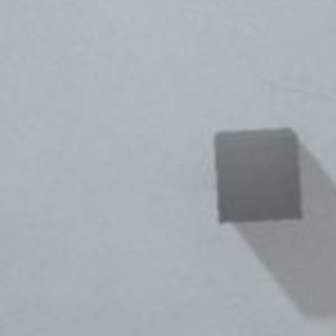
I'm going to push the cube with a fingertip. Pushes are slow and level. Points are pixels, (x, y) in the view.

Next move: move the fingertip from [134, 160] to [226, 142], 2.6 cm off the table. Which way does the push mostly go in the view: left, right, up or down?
right

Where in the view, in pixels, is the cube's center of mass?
[256, 173]

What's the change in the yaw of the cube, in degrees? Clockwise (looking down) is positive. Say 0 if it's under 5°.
16
